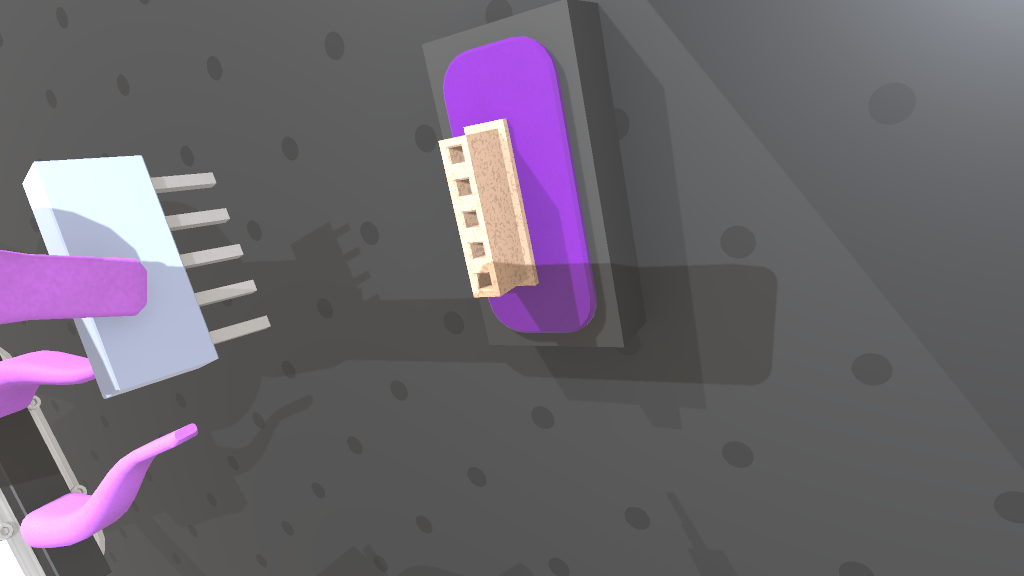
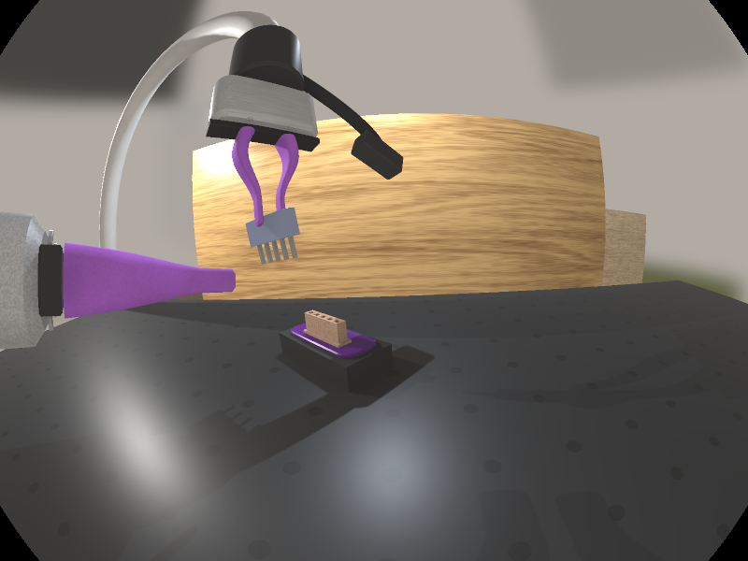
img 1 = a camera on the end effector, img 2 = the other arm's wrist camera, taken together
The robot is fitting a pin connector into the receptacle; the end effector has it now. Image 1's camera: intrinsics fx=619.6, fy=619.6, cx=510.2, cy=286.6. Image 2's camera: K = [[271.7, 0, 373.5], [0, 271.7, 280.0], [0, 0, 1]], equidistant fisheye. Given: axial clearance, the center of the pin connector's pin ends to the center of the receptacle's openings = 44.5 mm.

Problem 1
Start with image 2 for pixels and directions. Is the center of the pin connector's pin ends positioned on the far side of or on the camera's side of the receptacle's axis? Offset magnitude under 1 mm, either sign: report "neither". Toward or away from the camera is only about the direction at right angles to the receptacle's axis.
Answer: camera's side
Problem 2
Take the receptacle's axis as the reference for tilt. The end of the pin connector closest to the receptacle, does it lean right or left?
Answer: It leans right.
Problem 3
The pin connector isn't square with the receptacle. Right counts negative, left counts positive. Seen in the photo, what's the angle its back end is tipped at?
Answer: 9°
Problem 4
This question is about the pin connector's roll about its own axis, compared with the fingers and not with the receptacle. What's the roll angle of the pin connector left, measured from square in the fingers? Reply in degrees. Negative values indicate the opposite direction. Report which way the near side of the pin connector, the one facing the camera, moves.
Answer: -19
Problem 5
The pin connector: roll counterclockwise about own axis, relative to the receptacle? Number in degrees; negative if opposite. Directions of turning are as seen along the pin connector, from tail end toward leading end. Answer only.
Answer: 16
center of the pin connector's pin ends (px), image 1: [239, 251]
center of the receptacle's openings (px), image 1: [470, 220]
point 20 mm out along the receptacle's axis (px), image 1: [420, 241]
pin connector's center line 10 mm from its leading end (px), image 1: [191, 260]
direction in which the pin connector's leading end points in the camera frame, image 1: [0.61, -0.23, 0.76]
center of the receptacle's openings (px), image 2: [323, 316]
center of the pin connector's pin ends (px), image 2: [278, 261]
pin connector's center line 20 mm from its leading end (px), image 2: [271, 231]
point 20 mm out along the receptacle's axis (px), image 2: [321, 290]
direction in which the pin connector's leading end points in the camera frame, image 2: [0.20, 0.96, 0.21]
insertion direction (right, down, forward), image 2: [0.05, 0.98, 0.20]
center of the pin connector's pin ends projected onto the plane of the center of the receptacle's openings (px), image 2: [286, 324]
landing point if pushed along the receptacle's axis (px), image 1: [380, 205]
